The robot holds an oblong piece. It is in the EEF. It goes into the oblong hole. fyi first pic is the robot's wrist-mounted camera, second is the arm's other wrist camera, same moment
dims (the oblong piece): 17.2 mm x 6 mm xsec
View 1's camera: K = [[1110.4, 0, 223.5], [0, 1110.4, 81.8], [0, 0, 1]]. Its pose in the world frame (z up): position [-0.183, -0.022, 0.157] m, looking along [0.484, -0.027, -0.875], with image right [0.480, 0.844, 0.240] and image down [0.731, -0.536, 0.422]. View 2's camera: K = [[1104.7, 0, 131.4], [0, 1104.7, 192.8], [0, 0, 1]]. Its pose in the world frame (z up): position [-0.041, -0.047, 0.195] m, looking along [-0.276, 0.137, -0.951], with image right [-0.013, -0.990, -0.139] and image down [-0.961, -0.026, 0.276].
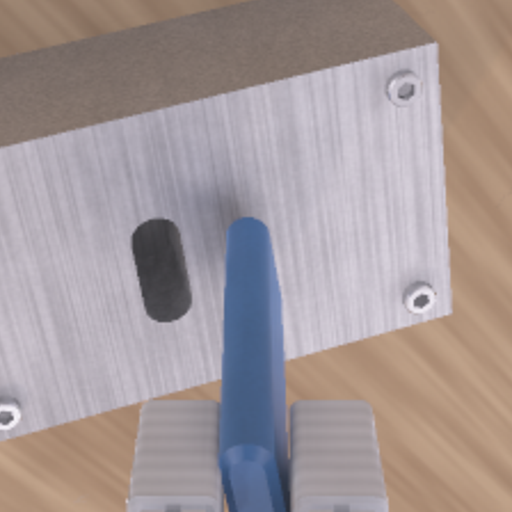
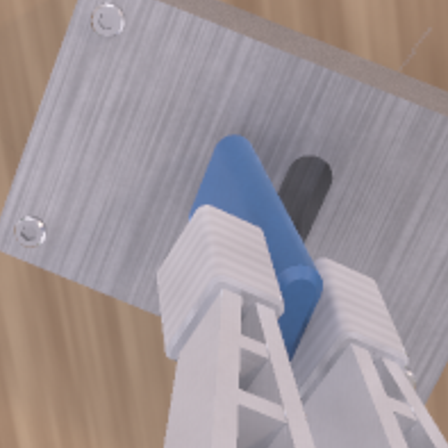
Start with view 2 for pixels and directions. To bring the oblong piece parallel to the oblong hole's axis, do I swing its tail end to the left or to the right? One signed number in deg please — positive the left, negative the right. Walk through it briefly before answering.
Tip at (219, 182)
30 mm back along its center line: (256, 273)
If it were straight, that would be at (204, 245)
The difference has a component of 55.2 px to the right
At about 7.82 px/mm, that's 55.2 / 7.82 = 7.1 mm
Its tail end leans asin(7.1 / 30) = 14° that way, so its tip points to the left
Answer: 14
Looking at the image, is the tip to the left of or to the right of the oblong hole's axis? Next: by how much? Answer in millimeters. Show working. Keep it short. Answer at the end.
Tip at (219, 182), oblong hole at (295, 209)
Gap along the axis ≈ 3.4 mm
Pushed straight in, it lands at (220, 177)
Its miss has a component of 77.8 px to the left
Scale that way ≈ 6.43 px/mm
Offset = 77.8 / 6.43 = 12.1 mm
Answer: left, 12.1 mm
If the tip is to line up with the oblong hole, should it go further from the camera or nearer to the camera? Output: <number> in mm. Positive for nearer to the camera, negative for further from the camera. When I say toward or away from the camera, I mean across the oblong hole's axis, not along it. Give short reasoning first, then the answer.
View 2: tip at (219, 182), oblong hole at (295, 209)
View 1: tip at (254, 263), oblong hole at (162, 271)
Let g be the gap along the axis, d the offset away from view 2's camera, and s the offset to the right in view 2
s ≈ -12.1 mm
In view 2 it looks -4.1 mm out along the axis: 0.29 g + 0.95 d + 0.11 s = -4.1
In view 1 it looks 3.3 mm out along the axis: 0.6 g - 0.79 d + 0.15 s = 3.3
Solving: g = 3.3 mm, d = -3.9 mm
Answer: -3.9
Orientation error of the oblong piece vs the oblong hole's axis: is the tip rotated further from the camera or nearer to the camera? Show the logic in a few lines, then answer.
Tip at (219, 182)
30 mm back along its center line: (256, 273)
If it were straight, that would be at (204, 245)
The difference has a component of 24.4 px further from the camera
At about 7.34 px/mm, that's 24.4 / 7.34 = 3.3 mm
Its tail end leans asin(3.3 / 30) = 6° that way, so its tip points nearer to the camera
Answer: nearer
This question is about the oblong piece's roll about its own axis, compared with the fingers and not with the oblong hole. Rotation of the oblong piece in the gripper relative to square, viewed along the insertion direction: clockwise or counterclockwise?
Counterclockwise
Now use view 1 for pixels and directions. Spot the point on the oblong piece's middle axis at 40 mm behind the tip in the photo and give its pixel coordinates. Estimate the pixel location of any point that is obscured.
(255, 477)
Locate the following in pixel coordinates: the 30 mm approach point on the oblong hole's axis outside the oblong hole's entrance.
(210, 416)
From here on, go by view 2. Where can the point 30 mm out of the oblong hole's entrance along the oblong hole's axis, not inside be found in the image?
(295, 275)
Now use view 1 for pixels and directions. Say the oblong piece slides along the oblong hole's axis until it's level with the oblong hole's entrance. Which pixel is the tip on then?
(248, 250)
